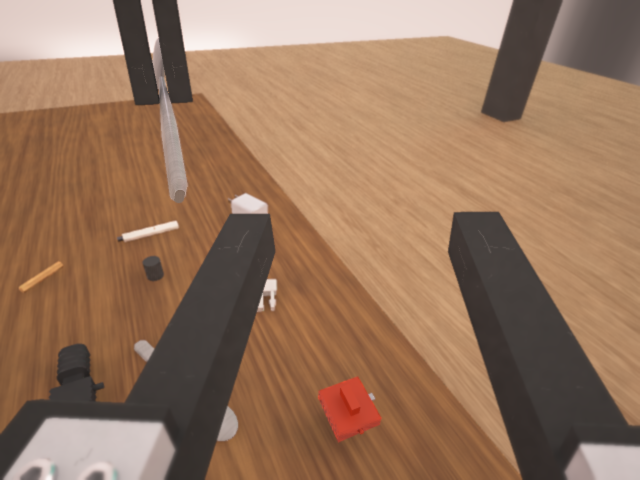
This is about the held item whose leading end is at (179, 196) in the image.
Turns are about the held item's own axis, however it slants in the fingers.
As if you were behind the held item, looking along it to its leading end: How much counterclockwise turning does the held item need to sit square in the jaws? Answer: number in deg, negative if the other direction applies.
-15.9

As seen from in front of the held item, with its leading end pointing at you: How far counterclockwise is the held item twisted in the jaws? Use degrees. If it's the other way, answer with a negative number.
-15.9

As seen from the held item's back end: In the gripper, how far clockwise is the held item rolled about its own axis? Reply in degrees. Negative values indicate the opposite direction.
-15.9

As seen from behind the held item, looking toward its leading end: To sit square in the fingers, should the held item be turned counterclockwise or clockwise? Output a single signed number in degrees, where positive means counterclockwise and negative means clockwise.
-15.9

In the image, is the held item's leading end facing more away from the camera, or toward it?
Toward
